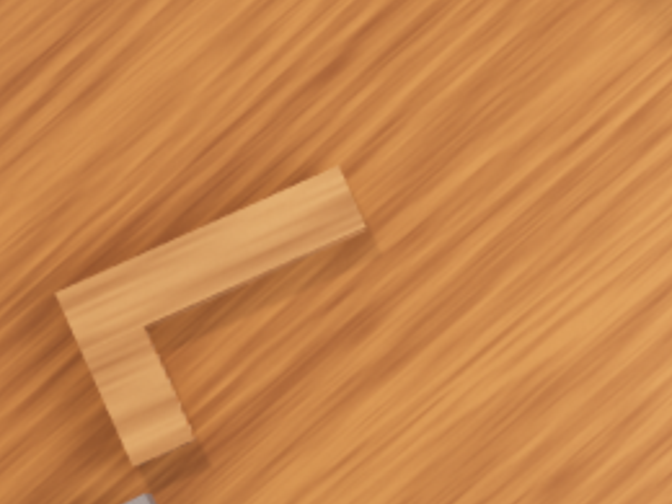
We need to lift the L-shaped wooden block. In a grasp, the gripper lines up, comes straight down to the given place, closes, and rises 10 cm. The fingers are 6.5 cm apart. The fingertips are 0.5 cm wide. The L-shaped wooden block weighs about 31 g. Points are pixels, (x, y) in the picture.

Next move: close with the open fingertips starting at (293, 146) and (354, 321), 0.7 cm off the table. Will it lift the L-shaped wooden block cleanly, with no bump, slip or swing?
Yes.
